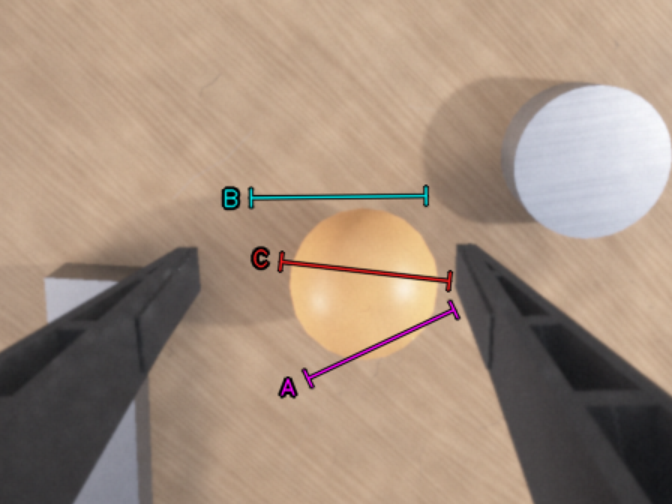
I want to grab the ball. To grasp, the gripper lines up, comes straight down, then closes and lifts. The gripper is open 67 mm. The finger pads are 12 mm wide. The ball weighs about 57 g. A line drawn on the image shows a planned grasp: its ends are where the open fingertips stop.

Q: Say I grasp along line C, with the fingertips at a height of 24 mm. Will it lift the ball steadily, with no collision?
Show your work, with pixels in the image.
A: Open fingertips: (281, 261) and (449, 281)
Way in: clear.
The fingers overlap it by 32 mm from their tips.
Width at the pads: 55 mm
Once gripped, the pads press on it head-on.
Weight: about 57 g
Center of mass: (363, 281), 3 mm horizontally from the middle of where it's gripped
The pads can hold that.
Answer: Yes
